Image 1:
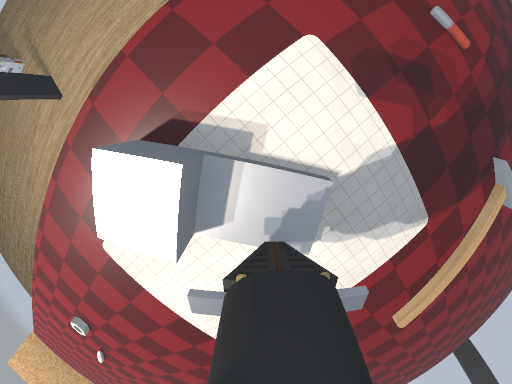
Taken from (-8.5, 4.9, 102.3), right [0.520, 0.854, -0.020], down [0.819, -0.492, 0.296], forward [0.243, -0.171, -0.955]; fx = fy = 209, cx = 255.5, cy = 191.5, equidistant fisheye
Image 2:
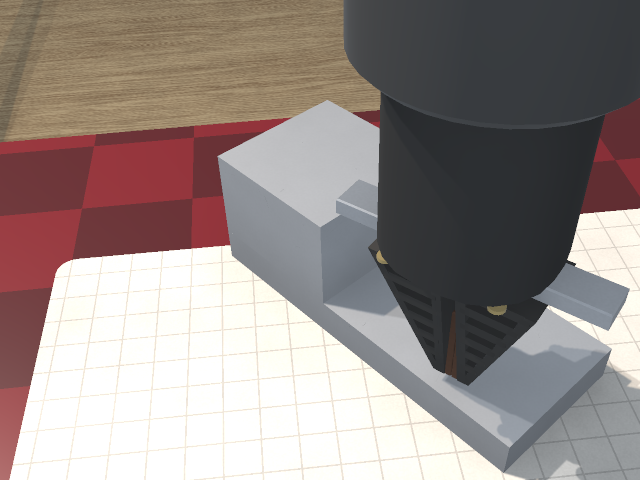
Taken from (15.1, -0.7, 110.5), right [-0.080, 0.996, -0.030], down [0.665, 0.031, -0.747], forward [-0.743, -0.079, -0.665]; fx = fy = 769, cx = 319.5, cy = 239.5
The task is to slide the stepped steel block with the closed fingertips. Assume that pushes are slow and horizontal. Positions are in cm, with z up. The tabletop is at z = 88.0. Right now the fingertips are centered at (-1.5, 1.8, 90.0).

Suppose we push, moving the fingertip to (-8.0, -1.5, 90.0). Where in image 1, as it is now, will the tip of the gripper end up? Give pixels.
(179, 191)

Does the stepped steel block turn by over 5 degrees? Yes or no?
No

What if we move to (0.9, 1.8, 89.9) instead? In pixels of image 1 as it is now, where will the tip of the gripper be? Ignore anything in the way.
(289, 267)

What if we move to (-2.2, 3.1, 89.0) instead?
(283, 221)

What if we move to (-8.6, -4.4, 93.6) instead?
(116, 225)

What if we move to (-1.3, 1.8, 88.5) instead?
(274, 236)

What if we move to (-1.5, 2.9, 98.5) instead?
(311, 351)
